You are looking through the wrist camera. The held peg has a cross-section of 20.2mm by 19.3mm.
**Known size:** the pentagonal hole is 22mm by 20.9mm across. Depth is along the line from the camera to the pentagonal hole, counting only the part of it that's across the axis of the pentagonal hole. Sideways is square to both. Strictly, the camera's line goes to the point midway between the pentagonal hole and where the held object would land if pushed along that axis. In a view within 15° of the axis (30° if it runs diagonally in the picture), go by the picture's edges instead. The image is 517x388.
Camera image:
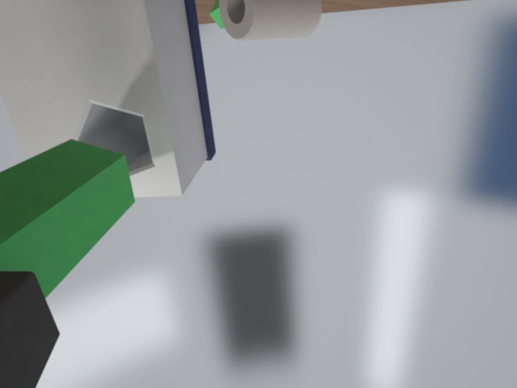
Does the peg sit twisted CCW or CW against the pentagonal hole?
It sits twisted 2.3° CW.
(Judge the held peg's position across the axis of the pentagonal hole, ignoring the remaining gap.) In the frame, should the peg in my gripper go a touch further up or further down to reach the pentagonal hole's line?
up
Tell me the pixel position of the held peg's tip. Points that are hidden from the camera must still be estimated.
(97, 177)
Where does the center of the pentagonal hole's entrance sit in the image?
(114, 142)
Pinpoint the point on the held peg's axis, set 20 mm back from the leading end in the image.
(48, 213)
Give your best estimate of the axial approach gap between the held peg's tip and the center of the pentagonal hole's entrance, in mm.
16
